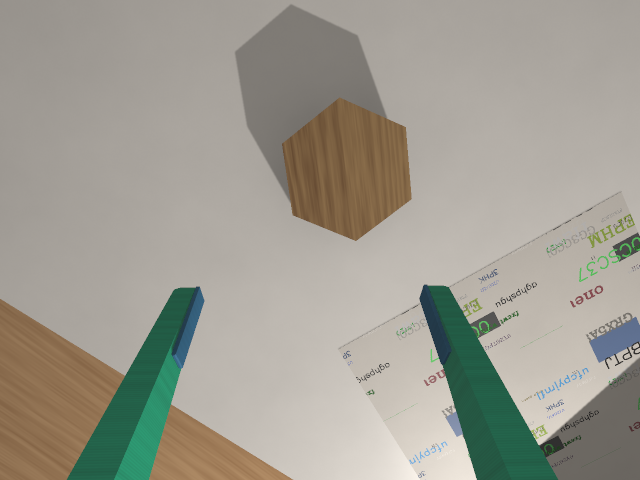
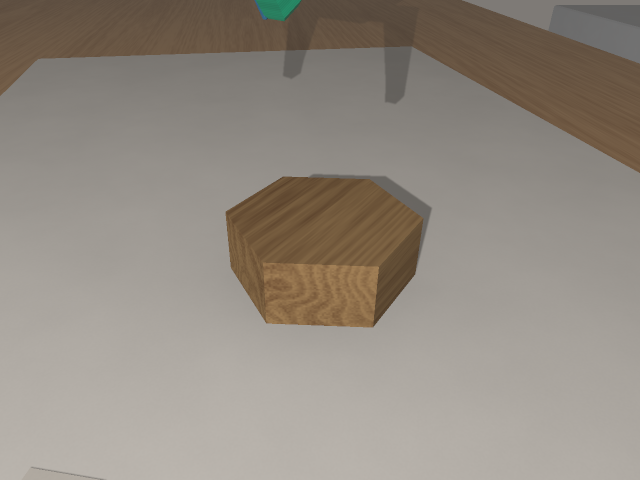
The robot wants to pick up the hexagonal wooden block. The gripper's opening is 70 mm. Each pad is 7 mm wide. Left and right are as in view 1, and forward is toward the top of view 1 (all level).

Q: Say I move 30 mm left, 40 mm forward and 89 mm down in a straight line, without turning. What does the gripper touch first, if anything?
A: The hexagonal wooden block
